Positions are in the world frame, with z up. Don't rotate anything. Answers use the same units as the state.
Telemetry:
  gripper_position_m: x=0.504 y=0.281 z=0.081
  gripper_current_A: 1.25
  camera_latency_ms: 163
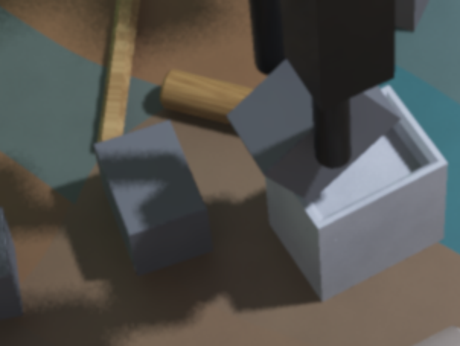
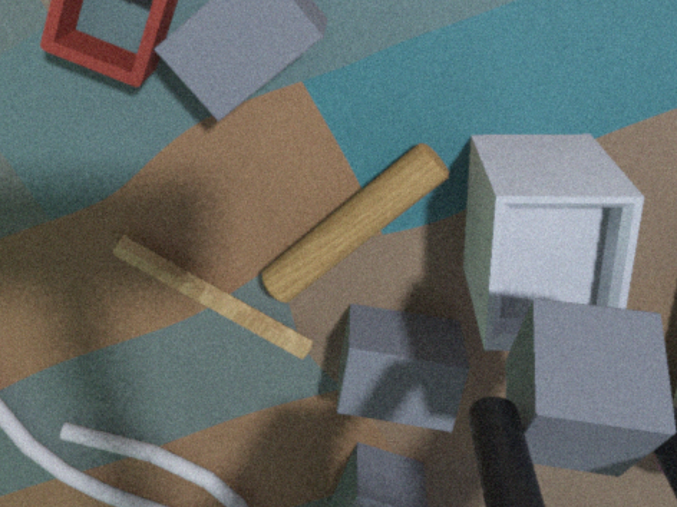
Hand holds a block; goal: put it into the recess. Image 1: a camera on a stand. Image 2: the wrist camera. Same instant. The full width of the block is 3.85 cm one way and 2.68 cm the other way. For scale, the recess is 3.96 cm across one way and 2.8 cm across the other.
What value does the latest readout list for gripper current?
1.25 A

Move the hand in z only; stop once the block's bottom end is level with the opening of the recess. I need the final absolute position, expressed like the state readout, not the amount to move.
x=0.504 y=0.281 z=0.063

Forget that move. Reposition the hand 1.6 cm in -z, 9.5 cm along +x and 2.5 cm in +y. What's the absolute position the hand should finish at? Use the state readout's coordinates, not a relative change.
x=0.599 y=0.306 z=0.065
